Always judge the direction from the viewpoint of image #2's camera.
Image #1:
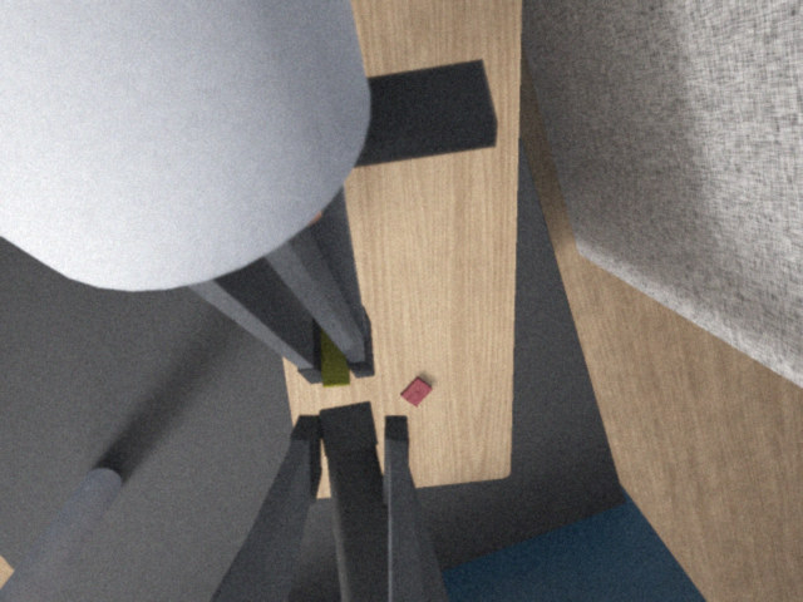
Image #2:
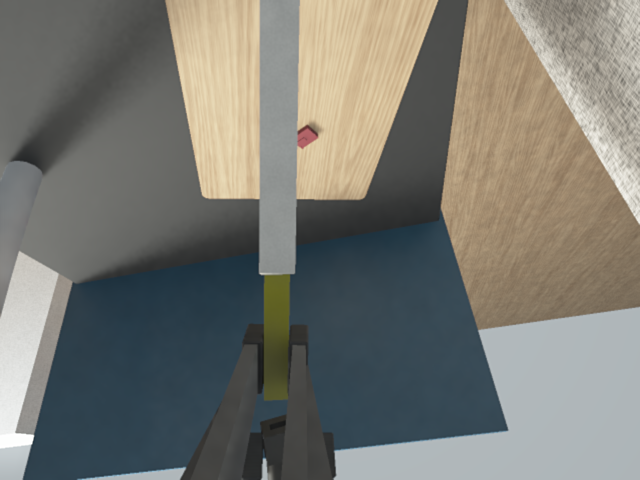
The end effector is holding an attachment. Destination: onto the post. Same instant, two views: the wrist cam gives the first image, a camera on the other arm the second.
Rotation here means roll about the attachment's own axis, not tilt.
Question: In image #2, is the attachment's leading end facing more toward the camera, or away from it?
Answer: toward
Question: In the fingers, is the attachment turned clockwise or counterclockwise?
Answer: counterclockwise
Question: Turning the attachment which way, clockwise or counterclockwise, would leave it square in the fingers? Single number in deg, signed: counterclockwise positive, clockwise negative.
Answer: -9
